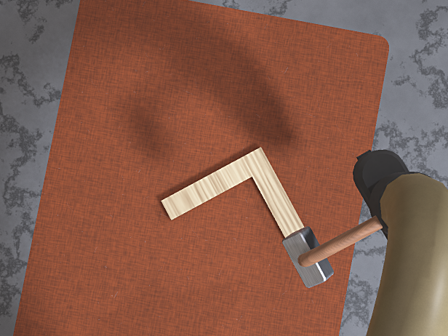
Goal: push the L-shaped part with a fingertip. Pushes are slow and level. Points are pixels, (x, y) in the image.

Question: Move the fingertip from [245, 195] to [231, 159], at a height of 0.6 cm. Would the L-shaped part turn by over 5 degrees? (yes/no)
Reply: no

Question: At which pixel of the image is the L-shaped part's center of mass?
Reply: [246, 196]
